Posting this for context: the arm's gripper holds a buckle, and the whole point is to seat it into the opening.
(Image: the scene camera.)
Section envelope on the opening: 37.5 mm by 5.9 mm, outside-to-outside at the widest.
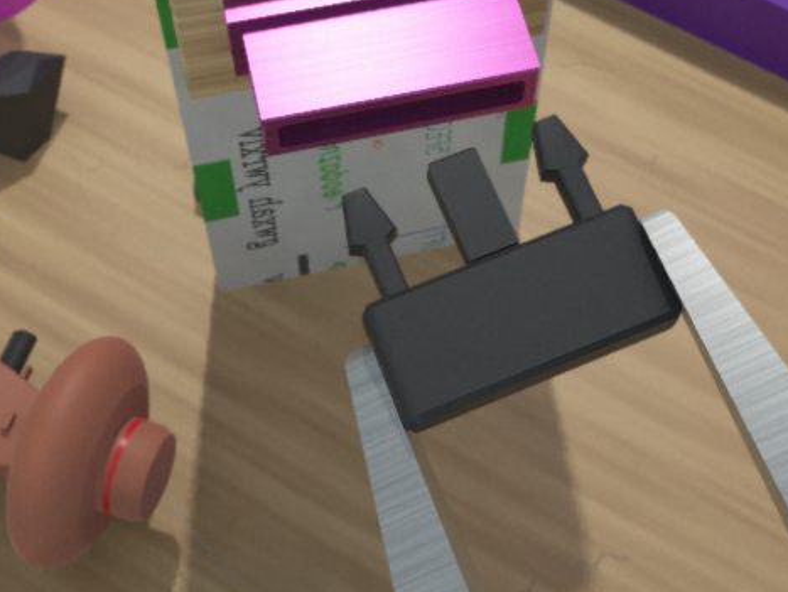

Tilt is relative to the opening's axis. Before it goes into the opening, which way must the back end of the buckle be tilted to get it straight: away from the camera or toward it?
The back end must be tilted 11° toward the camera.

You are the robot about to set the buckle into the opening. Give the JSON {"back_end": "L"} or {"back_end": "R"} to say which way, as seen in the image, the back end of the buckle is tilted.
{"back_end": "R"}

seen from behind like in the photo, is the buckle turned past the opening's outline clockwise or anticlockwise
anticlockwise

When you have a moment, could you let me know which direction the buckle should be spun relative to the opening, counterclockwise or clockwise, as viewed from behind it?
Clockwise

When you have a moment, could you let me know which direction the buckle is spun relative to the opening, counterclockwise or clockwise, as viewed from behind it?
Counterclockwise

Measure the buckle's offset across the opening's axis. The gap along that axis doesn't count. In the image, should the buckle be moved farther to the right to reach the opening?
No

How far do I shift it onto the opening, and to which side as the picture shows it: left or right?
4.7 mm to the left

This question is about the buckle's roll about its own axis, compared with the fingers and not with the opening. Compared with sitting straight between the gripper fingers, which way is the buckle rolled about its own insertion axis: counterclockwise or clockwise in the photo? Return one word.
clockwise

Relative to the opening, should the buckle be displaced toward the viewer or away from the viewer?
Away from the viewer

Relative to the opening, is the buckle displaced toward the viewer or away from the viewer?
Toward the viewer

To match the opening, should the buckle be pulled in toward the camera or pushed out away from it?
Pushed out
